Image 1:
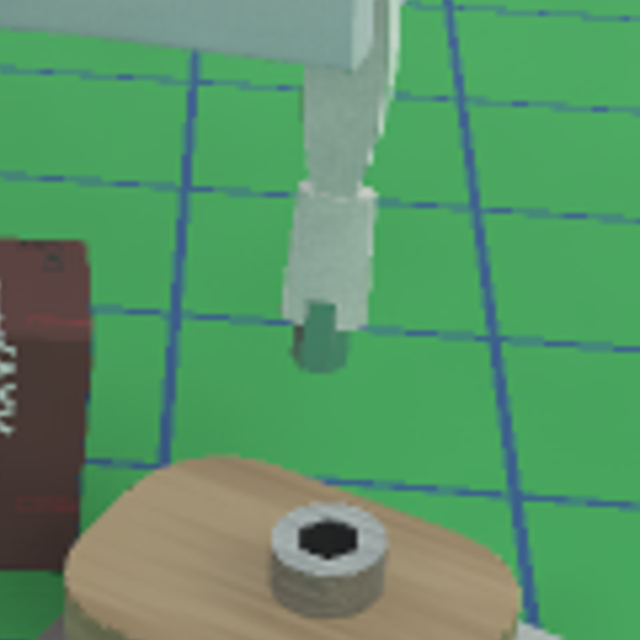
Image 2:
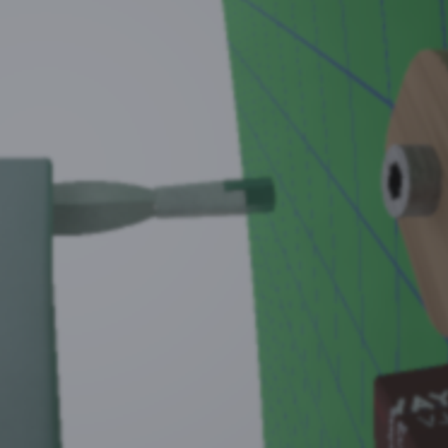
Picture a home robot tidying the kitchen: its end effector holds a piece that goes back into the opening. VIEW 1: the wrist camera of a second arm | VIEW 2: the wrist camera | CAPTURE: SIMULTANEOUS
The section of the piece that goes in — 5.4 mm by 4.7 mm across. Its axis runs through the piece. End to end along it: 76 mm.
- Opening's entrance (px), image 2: (394, 181)
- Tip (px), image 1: (318, 361)
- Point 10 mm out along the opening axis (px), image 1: (332, 460)
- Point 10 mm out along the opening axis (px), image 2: (337, 181)
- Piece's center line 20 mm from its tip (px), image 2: (143, 203)
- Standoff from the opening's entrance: 20.9 mm

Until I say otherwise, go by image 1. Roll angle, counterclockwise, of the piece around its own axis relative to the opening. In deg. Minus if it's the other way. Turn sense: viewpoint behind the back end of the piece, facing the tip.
19

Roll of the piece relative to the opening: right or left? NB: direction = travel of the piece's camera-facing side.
Right
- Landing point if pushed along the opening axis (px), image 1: (312, 529)
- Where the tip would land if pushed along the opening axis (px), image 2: (397, 192)
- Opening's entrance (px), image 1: (328, 539)

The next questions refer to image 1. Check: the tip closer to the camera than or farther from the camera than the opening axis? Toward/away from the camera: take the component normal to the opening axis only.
Farther

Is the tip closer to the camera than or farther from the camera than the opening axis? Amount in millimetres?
1.4 mm farther
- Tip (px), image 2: (272, 194)

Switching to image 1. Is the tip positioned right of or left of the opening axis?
Left

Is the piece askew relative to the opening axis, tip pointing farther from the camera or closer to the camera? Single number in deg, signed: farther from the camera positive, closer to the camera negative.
-5

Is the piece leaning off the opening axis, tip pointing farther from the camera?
No

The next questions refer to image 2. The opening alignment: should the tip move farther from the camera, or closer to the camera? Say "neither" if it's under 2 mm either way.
neither

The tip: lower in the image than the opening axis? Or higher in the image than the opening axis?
Lower

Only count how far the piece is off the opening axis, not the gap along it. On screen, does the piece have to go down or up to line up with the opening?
Up
